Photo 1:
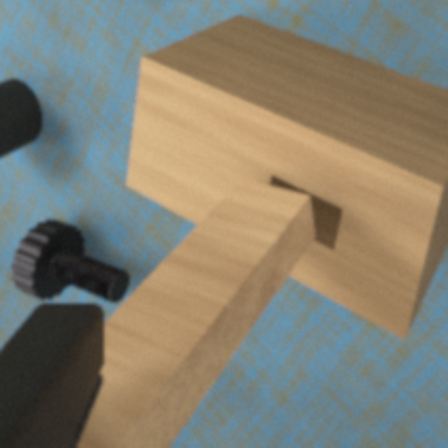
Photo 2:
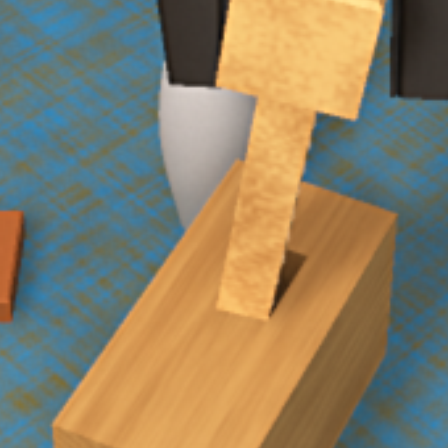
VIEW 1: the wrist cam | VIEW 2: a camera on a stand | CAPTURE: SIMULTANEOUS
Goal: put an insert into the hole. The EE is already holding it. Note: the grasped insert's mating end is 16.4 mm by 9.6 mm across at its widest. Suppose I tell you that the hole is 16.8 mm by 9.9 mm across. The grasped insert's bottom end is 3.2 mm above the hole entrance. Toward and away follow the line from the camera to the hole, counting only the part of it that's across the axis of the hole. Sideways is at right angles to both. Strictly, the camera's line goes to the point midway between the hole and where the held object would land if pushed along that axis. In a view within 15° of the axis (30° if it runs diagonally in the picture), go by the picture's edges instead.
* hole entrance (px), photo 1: (302, 211)
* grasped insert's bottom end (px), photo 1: (277, 207)
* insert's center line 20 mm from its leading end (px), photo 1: (222, 275)
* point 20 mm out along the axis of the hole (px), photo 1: (252, 267)
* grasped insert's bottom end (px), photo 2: (251, 280)
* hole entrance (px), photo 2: (265, 277)
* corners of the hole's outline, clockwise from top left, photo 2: (260, 239), (308, 256), (270, 317), (221, 299)
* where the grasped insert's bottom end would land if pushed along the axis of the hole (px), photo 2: (251, 292)
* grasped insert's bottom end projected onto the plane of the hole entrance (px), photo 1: (285, 199)
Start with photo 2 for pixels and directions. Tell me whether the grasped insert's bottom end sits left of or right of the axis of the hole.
left
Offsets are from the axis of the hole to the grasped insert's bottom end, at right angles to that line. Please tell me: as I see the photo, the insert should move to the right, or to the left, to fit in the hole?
To the right
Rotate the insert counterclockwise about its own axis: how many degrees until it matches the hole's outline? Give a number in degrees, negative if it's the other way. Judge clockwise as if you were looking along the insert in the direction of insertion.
-14
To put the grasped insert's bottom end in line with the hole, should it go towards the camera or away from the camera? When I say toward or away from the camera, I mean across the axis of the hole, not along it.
away
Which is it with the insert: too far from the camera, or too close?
Too close to the camera, 3.6 mm.
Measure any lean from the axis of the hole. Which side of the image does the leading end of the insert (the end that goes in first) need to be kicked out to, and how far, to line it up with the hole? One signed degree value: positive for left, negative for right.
-7°
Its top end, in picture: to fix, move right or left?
left
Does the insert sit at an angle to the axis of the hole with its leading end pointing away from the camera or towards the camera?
away
